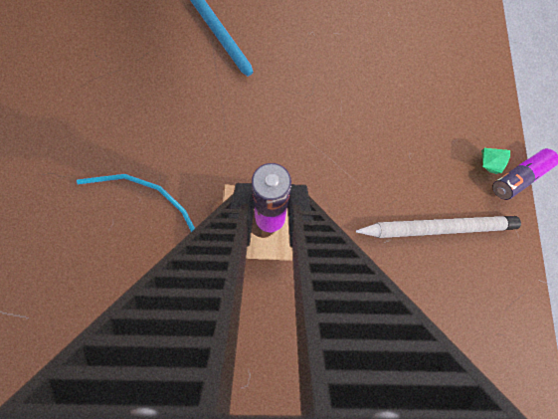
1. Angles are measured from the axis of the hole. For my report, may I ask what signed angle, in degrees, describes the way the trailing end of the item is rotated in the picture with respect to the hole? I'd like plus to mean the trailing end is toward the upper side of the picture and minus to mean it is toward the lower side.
+7°
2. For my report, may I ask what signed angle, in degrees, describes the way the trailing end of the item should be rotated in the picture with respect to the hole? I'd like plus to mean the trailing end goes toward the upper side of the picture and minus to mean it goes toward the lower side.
-7°
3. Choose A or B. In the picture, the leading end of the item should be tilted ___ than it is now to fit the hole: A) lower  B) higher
B
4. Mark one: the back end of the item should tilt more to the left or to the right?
right
